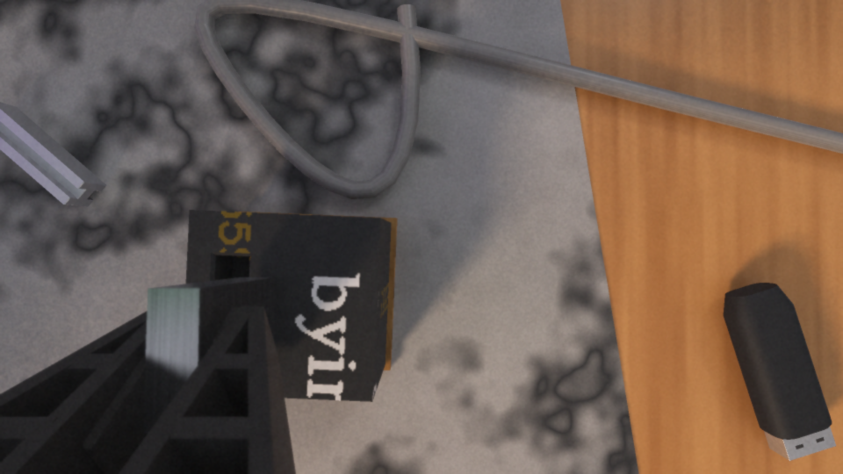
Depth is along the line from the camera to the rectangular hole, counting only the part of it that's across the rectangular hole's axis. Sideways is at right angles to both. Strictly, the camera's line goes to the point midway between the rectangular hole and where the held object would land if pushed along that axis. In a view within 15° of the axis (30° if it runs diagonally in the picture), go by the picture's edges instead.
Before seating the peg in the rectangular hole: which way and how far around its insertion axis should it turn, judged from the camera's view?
clockwise 2.4°
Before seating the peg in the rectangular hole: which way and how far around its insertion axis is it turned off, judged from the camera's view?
counterclockwise 2.4°
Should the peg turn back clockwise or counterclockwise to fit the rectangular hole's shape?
clockwise
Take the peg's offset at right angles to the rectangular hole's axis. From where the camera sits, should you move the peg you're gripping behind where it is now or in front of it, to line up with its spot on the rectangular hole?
Behind
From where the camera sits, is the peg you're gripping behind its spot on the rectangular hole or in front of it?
In front
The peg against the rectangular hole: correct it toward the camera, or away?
away
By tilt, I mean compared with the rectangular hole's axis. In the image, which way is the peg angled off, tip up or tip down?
Tip down
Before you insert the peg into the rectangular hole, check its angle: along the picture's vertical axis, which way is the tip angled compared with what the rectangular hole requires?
Down
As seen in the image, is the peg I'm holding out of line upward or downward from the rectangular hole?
downward
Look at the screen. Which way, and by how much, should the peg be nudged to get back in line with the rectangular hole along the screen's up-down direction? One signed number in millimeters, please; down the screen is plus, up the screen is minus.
-7 mm
